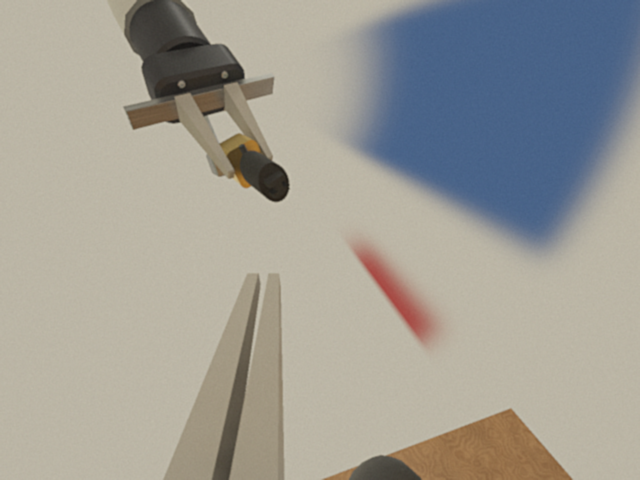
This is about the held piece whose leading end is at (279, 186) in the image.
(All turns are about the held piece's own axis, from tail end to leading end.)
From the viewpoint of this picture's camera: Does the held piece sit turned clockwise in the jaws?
No

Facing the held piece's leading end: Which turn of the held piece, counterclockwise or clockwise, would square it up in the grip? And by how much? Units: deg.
12 degrees clockwise

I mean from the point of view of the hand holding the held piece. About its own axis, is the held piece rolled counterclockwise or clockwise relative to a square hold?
Clockwise

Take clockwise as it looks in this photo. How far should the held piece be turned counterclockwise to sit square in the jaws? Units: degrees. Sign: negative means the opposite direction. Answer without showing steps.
-12
